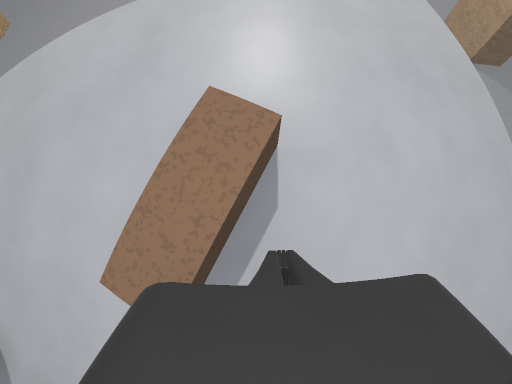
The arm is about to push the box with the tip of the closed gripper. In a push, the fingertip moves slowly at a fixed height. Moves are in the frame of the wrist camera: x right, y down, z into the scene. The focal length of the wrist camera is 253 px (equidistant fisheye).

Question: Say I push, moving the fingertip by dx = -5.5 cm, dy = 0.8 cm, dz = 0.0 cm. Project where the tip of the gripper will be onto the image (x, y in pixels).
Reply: (179, 270)

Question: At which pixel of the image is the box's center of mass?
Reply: (194, 206)

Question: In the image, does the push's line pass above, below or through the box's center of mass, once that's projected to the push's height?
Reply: Below it

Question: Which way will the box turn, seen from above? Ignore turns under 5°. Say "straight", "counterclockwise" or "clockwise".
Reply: clockwise
